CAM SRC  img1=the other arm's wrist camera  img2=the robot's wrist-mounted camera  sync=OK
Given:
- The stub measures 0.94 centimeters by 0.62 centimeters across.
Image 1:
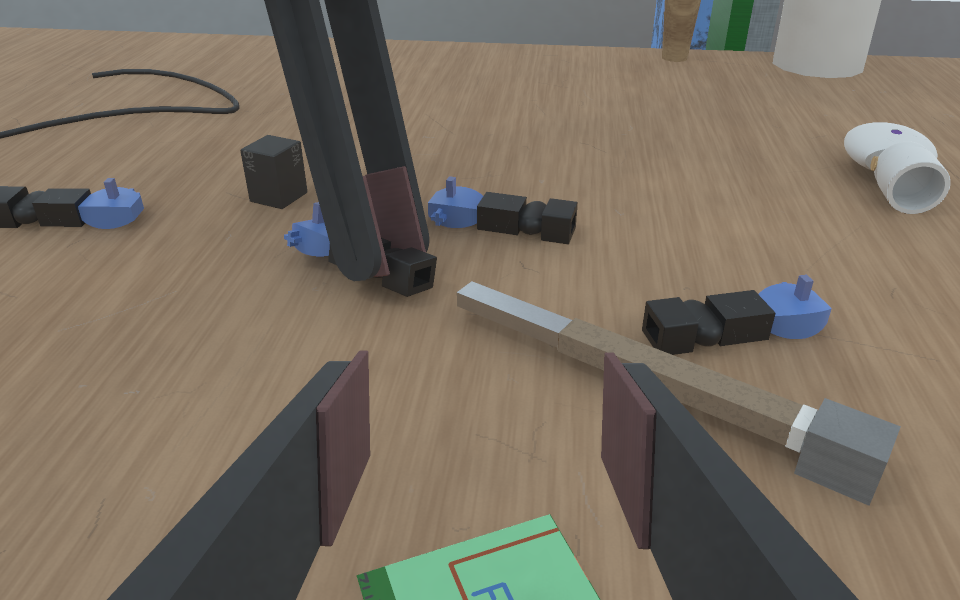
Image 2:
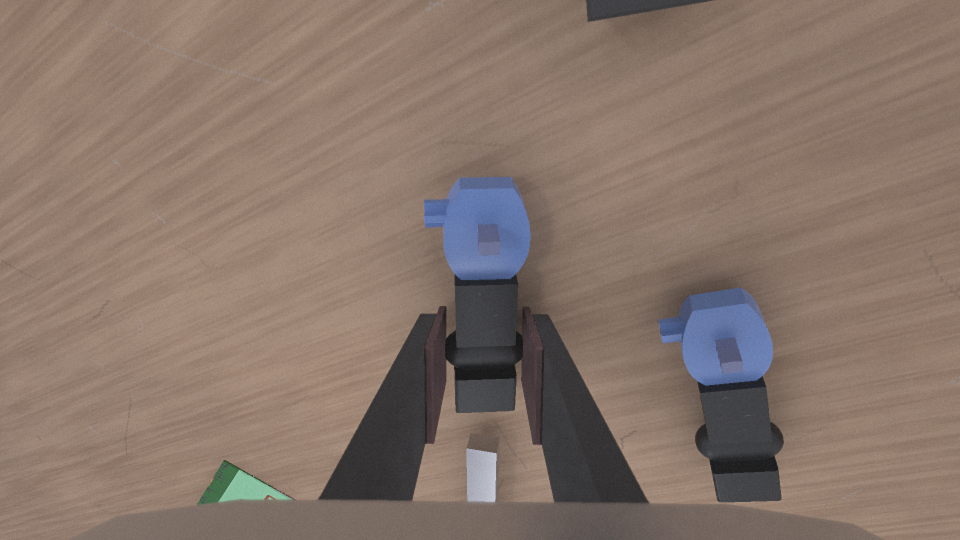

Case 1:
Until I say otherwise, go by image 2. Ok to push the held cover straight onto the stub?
Not yet. Twist the held cover 15 degrees clockwise, as seen from its back end. Then push it straight on.
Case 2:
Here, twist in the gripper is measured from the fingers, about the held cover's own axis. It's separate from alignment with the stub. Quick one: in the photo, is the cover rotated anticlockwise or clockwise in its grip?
It's rotated anticlockwise in its grip.
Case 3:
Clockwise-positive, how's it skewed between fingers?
-4°
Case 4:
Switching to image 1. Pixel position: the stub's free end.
(464,293)
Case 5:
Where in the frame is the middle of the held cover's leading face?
(422,276)
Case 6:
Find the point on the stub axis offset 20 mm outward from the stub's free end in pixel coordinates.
(422,277)
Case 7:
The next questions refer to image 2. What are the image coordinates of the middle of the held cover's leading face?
(484,395)
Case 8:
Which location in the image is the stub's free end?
(483,442)
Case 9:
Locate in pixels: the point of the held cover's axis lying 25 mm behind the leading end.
(484,327)
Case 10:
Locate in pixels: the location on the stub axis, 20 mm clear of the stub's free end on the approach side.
(483,396)
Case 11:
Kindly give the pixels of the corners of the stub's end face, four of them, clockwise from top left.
(470,432), (499,437), (496,453), (466,448)
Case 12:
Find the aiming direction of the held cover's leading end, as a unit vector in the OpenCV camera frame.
[0.00, 0.85, 0.53]
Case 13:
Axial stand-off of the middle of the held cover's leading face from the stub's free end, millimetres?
20.4 mm
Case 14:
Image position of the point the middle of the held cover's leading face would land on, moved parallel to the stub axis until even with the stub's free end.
(483,442)
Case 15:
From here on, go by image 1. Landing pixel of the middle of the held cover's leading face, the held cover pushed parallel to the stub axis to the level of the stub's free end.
(464,293)
